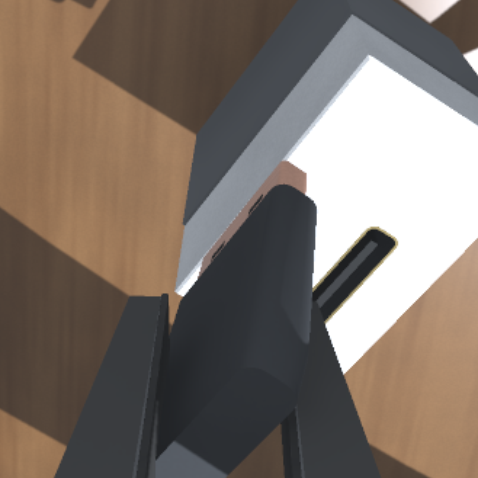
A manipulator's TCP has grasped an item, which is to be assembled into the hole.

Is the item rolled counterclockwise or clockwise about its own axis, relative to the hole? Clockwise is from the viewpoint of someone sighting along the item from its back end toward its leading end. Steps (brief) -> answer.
Across its leading end, its midline runs from (240, 210) to (266, 227)
Matched to the hole, that would run from (240, 210) to (265, 228)
So it's rolled about 2° counterclockwise
Answer: counterclockwise
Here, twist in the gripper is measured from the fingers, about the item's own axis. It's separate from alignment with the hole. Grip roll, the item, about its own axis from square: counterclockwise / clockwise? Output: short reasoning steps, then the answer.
Across its leading end, its midline runs from (240, 210) to (266, 227)
Square in the fingers, that would run from (238, 217) to (268, 221)
So it's rolled about 32° clockwise
Answer: clockwise
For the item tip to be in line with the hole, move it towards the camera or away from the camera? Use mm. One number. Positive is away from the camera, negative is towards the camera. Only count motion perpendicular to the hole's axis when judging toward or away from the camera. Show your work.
Leading end at (253, 219), hole at (340, 283)
Gap along the axis ≈ 8.4 mm
Pushed straight in, it lands at (253, 194)
Its miss has a component of 93.8 px towards the camera
Scale that way ≈ 3.9 px/mm
Offset = 93.8 / 3.9 = 24.1 mm
Answer: +24.1
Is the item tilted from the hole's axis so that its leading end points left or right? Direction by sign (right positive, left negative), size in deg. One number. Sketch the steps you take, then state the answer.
Leading end at (253, 219)
30 mm back along its center line: (229, 337)
If it were straight, that would be at (253, 340)
The difference has a component of 23.8 px left
At about 6.3 px/mm, that's 23.8 / 6.3 = 3.8 mm
Its back end leans asin(3.8 / 30) = 7° that way, so its leading end points right
Answer: +7
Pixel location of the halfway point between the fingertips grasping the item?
(222, 322)
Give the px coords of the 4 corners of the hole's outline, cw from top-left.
(372, 225), (398, 242), (310, 336), (285, 322)
